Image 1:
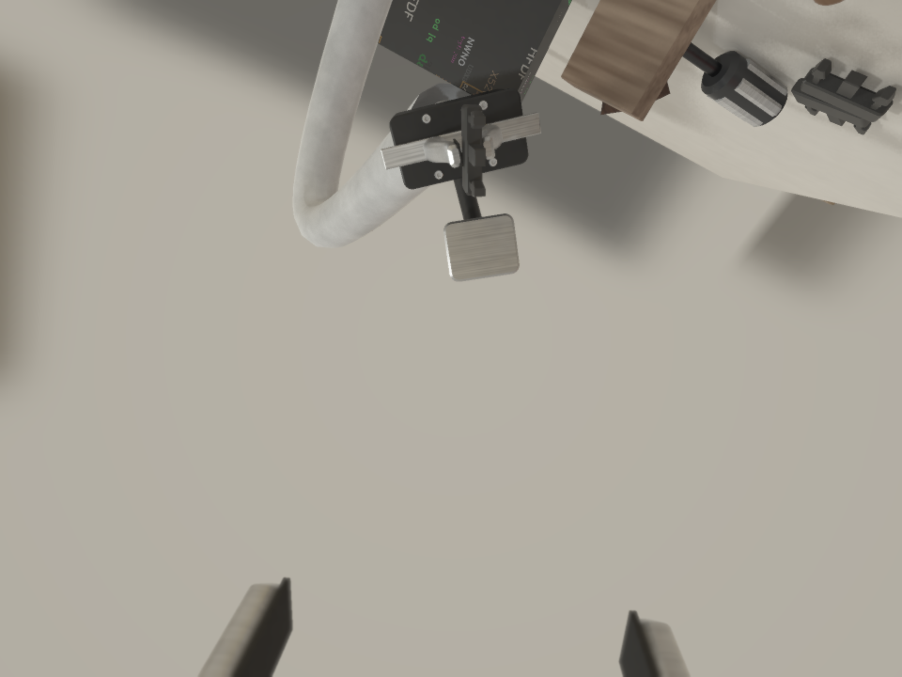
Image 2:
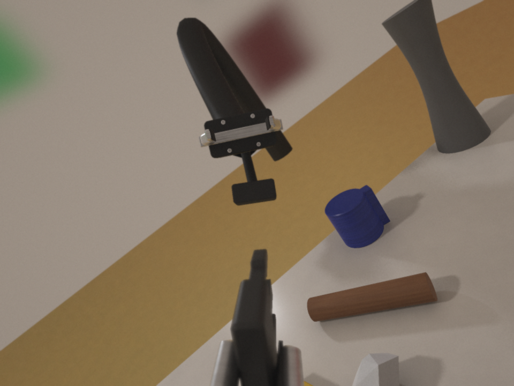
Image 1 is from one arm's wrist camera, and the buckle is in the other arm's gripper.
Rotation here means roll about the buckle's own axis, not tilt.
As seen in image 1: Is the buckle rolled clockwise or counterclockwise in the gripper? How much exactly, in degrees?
11° clockwise

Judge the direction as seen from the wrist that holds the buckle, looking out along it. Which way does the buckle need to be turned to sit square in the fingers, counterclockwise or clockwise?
clockwise
